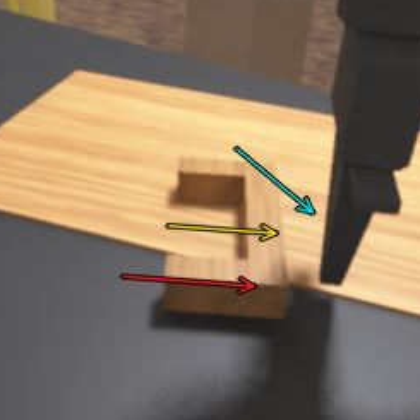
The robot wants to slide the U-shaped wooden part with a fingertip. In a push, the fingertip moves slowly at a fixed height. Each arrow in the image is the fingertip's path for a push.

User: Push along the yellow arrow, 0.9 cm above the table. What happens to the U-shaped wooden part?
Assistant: It slides along with almost no turn.
